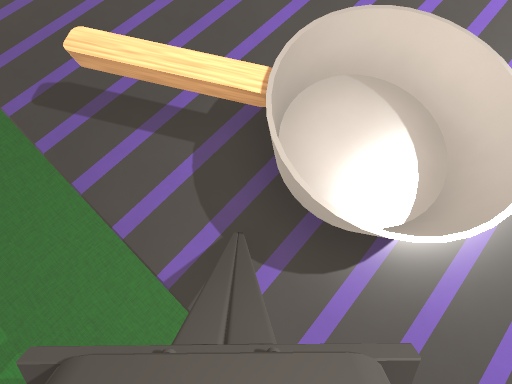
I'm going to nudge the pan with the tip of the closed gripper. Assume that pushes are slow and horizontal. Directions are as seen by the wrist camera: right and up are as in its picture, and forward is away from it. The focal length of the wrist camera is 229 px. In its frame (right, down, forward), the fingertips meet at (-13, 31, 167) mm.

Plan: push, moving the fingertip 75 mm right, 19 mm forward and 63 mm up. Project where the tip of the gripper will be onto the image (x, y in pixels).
(332, 152)

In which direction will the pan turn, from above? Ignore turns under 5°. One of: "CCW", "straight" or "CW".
straight

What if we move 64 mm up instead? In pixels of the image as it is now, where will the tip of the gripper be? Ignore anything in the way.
(238, 146)

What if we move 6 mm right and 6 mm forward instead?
(246, 232)
